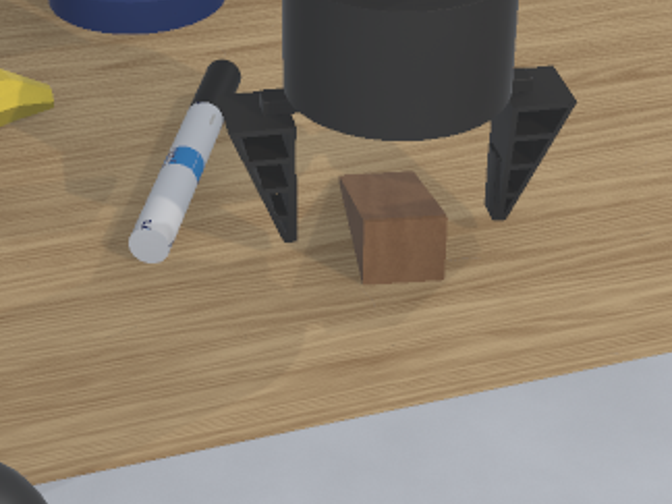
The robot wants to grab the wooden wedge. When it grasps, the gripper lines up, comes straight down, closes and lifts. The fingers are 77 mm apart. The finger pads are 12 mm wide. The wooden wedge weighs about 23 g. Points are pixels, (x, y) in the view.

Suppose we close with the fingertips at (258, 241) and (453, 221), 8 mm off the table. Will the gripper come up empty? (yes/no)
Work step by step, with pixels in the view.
Way in: clear.
The fingers overlap it by 15 mm from their tips.
Width at the pads: 30 mm
Once gripped, the pads press on it head-on.
Weight: about 23 g
Center of mass: (393, 221), 1 mm horizontally from the middle of where it's gripped
The pads can hold that.
Answer: no
